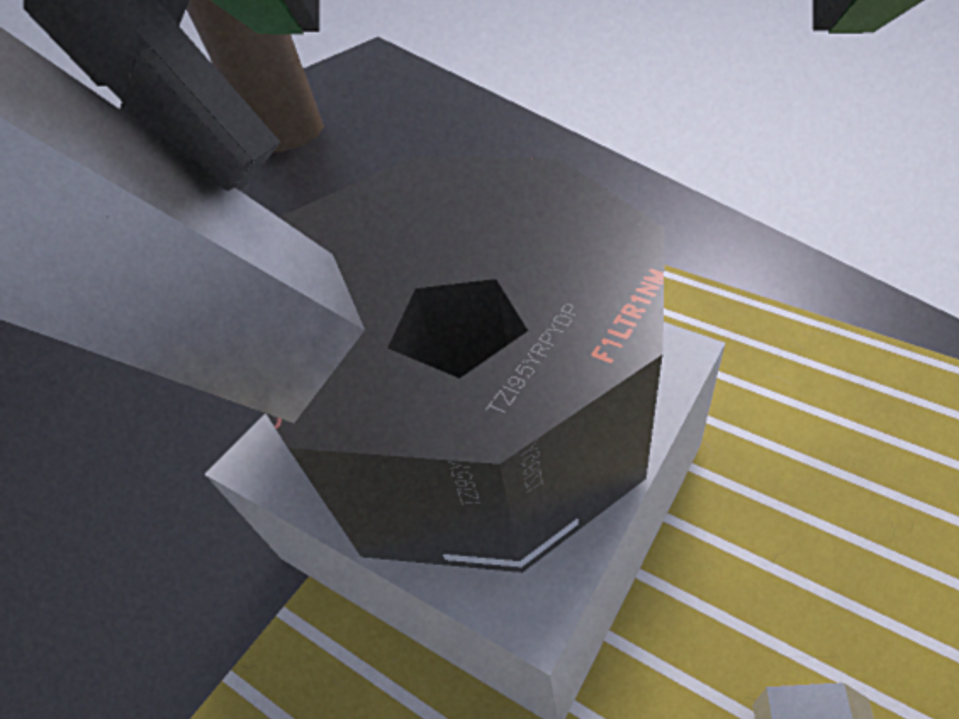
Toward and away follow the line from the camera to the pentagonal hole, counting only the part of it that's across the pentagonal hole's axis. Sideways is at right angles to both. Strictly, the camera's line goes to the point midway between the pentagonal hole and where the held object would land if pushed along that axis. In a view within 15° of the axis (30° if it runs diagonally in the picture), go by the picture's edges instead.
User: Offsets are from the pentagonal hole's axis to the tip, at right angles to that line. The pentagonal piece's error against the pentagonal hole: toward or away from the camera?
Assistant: Toward

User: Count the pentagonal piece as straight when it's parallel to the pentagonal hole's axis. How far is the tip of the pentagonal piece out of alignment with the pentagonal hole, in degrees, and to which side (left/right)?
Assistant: 27.8 degrees, right

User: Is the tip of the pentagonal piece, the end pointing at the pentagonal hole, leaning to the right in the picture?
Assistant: Yes

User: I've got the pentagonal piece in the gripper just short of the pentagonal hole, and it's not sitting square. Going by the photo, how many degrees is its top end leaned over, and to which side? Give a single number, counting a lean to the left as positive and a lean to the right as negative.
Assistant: 27.8°

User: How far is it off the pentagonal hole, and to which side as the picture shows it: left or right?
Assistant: 38.5 mm to the left

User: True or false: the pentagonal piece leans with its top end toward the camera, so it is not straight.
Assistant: True

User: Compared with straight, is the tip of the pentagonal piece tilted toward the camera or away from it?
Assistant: The tip is tilted 7.1° away from the camera.
